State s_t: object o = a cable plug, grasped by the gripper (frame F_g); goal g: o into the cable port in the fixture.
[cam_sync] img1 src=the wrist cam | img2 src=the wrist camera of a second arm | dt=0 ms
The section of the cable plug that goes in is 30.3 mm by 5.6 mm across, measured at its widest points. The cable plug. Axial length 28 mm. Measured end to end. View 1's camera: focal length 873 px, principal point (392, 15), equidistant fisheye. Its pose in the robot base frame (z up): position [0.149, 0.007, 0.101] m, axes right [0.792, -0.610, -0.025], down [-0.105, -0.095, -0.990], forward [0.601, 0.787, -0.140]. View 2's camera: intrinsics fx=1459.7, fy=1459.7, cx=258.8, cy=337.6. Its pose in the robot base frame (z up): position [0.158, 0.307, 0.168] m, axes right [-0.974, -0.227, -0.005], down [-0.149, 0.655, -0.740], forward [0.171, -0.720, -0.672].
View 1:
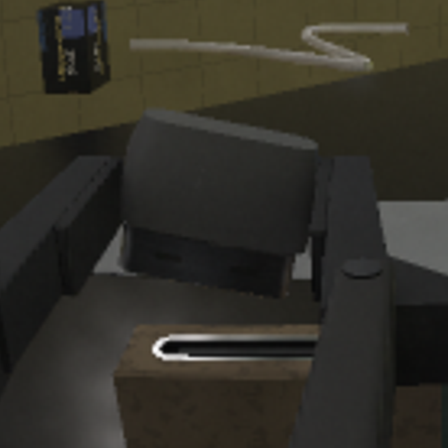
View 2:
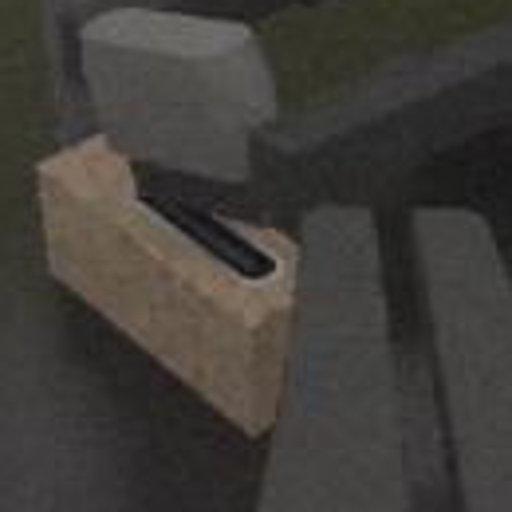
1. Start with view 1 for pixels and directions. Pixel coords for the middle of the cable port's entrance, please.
(246, 348)
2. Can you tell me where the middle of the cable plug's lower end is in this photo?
(203, 280)
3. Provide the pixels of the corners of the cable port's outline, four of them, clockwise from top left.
(164, 338), (335, 338), (334, 356), (157, 355)
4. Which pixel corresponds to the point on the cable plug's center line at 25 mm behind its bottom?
(227, 145)
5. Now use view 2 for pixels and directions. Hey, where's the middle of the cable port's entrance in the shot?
(204, 229)
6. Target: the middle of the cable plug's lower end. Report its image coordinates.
(211, 202)
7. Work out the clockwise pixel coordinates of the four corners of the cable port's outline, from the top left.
(128, 193), (159, 178), (283, 266), (252, 284)
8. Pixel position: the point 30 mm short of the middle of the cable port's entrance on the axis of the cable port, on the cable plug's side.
(197, 66)
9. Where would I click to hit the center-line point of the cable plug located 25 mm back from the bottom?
(167, 51)
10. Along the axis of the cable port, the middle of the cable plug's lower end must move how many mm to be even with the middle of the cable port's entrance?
11 mm
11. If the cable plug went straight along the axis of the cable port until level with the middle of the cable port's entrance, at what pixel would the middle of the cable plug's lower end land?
(213, 261)
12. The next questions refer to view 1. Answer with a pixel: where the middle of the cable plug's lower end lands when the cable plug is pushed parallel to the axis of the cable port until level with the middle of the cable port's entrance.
(209, 336)
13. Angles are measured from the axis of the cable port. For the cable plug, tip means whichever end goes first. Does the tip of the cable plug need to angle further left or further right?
Further right
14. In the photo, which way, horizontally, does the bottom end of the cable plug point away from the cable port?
Left
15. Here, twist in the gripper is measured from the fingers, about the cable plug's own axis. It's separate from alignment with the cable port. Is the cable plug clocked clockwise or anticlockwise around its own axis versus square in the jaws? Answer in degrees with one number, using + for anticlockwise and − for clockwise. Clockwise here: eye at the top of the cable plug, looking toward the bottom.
8
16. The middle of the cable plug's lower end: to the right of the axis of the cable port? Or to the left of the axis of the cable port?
Left
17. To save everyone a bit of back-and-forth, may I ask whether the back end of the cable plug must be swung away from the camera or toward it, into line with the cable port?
Toward
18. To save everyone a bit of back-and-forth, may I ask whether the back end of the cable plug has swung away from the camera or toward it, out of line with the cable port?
Away
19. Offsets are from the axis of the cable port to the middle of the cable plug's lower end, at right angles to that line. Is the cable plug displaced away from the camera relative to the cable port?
Yes
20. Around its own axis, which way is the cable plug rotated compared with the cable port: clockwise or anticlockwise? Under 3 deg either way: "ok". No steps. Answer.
Anticlockwise
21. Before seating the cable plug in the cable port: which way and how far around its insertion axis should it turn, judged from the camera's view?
clockwise 7°
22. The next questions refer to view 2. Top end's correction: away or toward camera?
toward
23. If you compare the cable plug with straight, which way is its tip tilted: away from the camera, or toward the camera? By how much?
Toward the camera, 8 degrees
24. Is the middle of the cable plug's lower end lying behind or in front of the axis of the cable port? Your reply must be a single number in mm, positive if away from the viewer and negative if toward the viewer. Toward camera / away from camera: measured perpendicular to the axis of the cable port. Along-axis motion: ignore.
-8
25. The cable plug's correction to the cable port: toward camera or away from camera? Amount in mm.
Away from camera, 8 mm.
